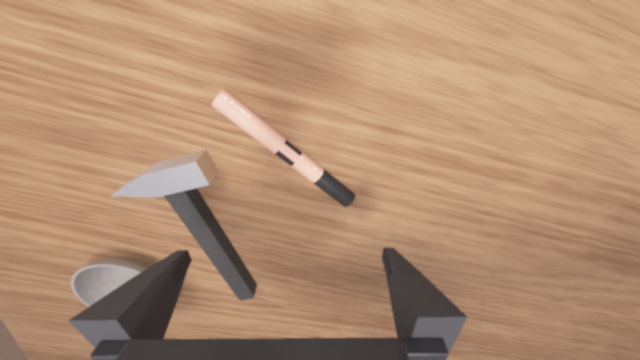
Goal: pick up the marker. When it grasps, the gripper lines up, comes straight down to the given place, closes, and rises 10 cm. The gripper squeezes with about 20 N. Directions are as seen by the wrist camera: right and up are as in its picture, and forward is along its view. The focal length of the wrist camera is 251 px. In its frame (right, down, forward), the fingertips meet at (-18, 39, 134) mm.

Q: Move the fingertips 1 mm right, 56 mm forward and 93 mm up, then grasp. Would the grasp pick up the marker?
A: No

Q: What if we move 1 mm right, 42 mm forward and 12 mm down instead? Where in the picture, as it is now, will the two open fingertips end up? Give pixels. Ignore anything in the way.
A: (221, 254) and (368, 253)

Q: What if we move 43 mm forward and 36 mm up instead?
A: (221, 185) and (367, 183)

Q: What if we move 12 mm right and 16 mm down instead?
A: (213, 283) and (405, 281)

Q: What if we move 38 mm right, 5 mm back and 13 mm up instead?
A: (257, 233) and (458, 231)
